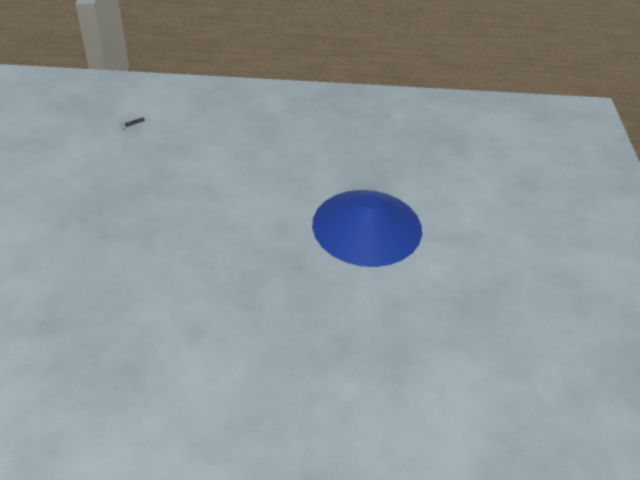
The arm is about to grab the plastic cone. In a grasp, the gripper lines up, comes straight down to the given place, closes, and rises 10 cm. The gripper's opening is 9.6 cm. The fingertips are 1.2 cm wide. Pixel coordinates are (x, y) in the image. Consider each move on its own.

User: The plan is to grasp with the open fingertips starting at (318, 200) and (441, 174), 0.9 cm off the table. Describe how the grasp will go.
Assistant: It slips out as the fingers close.

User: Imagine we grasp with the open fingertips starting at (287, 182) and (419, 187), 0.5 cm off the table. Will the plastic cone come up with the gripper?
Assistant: No.
